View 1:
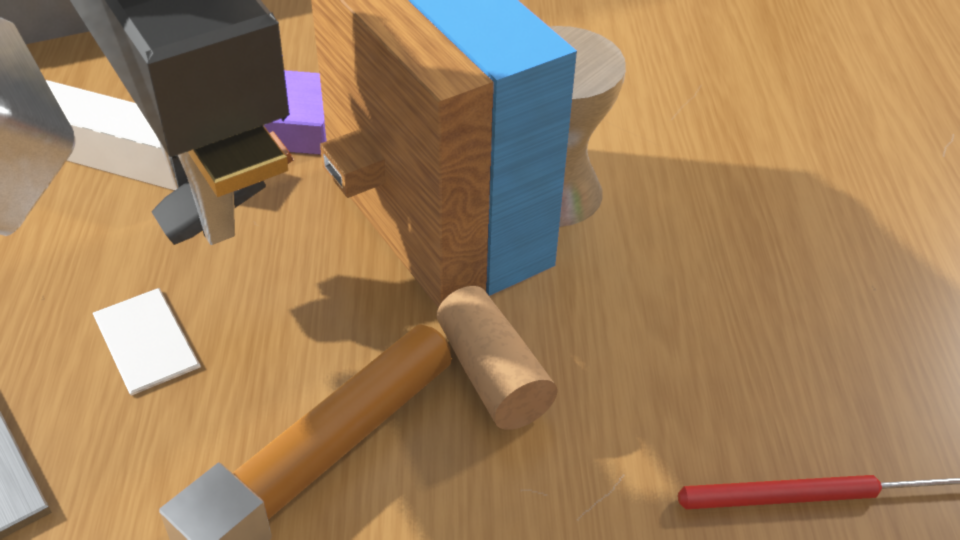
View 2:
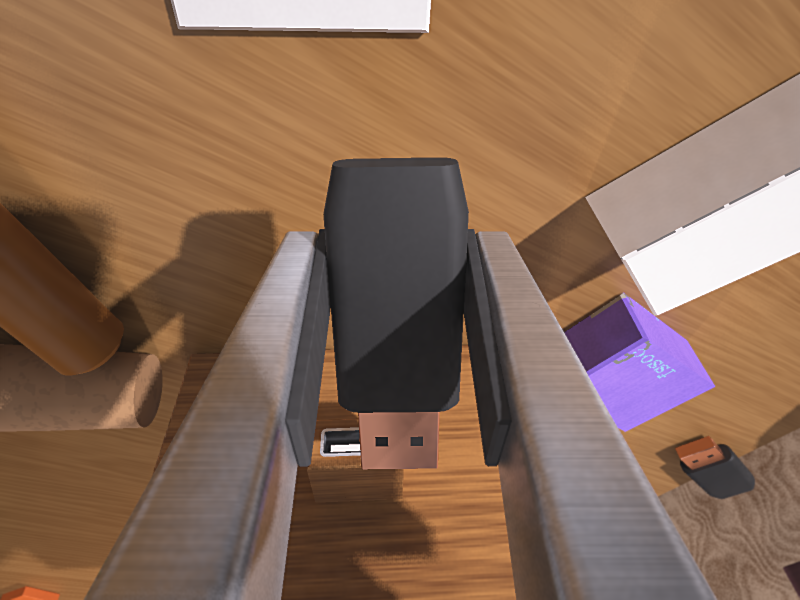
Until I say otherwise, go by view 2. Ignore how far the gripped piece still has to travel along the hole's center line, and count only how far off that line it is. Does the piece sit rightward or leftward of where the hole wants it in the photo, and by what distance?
Rightward, 7.5 mm
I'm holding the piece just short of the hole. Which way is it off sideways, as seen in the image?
Right.
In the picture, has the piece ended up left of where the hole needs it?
No
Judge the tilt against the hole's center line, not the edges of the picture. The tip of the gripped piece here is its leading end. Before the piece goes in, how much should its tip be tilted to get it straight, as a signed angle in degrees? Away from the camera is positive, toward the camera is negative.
+19°
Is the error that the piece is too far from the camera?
No
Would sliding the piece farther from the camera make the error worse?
No
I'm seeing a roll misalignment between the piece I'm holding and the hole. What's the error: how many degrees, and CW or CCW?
2° CW
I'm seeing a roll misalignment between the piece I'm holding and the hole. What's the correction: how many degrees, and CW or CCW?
2° CCW
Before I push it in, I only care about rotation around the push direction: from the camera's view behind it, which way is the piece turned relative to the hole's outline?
Clockwise
